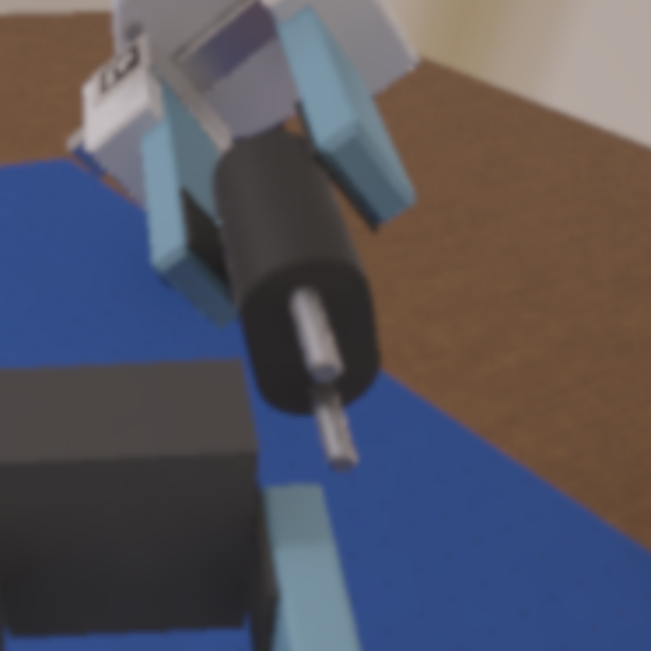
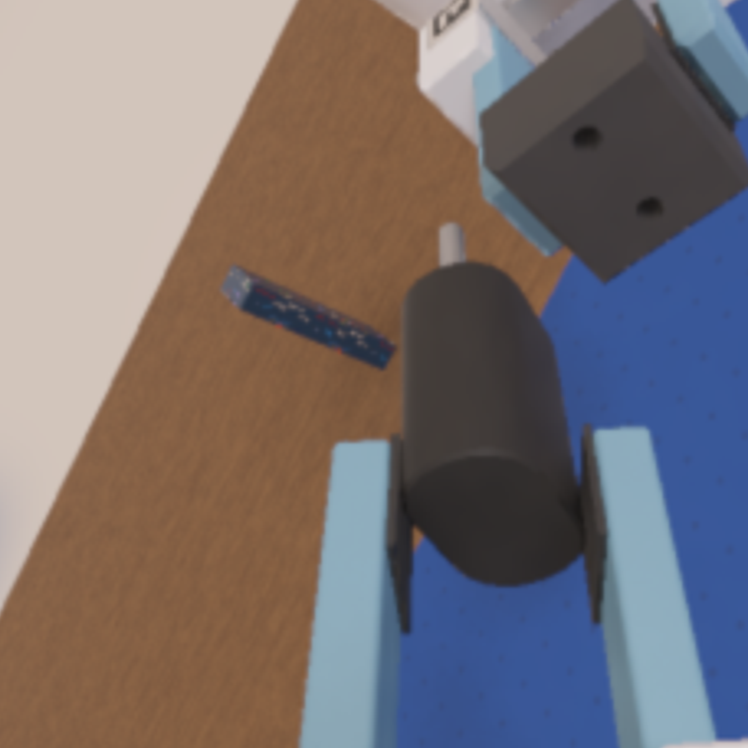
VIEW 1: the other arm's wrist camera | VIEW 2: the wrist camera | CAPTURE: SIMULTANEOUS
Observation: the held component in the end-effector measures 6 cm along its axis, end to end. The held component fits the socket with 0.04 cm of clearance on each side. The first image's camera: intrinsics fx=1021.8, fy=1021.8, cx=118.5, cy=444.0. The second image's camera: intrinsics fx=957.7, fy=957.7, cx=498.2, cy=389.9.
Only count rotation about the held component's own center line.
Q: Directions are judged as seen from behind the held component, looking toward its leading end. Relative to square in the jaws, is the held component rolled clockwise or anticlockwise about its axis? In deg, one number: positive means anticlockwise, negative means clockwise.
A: 25
